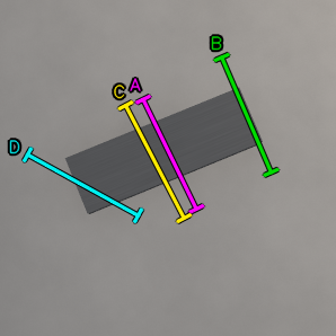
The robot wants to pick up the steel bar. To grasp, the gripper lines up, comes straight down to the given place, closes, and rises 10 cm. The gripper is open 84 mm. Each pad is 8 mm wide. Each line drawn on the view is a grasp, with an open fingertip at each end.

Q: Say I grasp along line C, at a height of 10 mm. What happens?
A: It's held firmly, and lifts cleanly.
